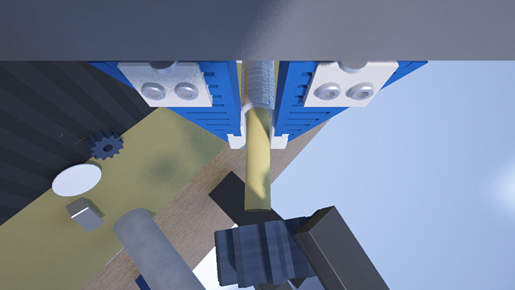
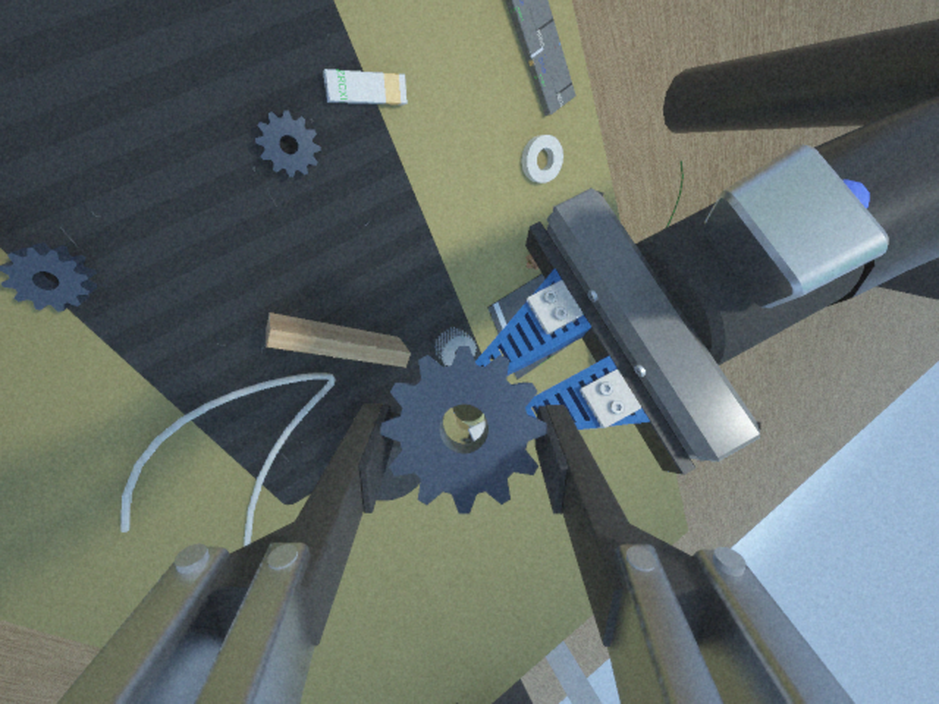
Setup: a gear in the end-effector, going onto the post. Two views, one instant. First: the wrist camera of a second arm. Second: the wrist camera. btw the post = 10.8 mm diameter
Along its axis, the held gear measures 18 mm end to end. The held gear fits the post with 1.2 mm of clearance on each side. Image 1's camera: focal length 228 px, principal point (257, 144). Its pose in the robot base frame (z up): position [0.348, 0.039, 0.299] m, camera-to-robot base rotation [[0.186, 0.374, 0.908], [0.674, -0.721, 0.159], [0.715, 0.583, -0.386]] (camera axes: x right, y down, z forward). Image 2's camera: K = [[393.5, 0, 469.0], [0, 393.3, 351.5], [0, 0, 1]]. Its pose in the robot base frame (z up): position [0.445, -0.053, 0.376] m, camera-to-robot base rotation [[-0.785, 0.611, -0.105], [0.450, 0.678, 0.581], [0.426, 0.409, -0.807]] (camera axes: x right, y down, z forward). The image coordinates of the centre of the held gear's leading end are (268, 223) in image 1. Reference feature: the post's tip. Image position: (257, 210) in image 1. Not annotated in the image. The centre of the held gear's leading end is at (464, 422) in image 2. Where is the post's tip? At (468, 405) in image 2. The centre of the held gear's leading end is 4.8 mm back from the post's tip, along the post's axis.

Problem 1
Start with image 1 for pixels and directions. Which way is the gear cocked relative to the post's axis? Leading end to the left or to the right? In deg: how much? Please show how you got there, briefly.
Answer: Leading end at (268, 223)
10 mm back along its center line: (272, 250)
If it were straight, that would be at (268, 250)
The difference has a component of 3.7 px to the right
At about 2.52 px/mm, that's 3.7 / 2.52 = 1.5 mm
Its rear end leans asin(1.5 / 10) = 9° that way, so its leading end points to the left
Final answer: Left, 9°
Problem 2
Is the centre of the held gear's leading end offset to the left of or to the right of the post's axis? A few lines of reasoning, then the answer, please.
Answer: Leading end at (268, 223), post at (257, 210)
Gap along the axis ≈ 4.8 mm
Pushed straight on, it lands at (268, 211)
Its miss has a component of 10.6 px to the right
Scale that way ≈ 2.42 px/mm
Offset = 10.6 / 2.42 = 4.4 mm
Final answer: Right
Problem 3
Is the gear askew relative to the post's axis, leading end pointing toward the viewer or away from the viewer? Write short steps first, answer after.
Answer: If it were straight, the gear would be seen about 87° from end-on
It's seen about 88° from end-on
Its rear end leans 88 - 87 = 1° away from the viewer, so its leading end points toward the viewer
Final answer: Toward
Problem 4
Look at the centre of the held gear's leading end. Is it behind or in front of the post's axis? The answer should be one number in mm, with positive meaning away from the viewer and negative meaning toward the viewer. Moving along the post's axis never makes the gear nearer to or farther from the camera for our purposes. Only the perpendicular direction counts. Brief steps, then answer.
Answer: Leading end at (268, 223), post at (257, 210)
Gap along the axis ≈ 4.8 mm
Pushed straight on, it lands at (268, 211)
Its miss has a component of 1.1 px away from the viewer
Scale that way ≈ 0.27 px/mm
Offset = 1.1 / 0.27 = 4.1 mm
Final answer: 4.1
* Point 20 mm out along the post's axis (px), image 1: (257, 266)
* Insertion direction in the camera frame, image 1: [0.00, -0.92, 0.38]
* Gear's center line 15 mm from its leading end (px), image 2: (464, 427)
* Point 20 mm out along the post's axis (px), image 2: (466, 399)
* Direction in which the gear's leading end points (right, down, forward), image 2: [-0.01, 0.07, 1.00]
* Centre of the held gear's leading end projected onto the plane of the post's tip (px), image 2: (464, 422)
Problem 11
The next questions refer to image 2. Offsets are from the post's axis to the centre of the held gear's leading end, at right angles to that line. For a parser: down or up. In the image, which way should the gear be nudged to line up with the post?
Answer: up
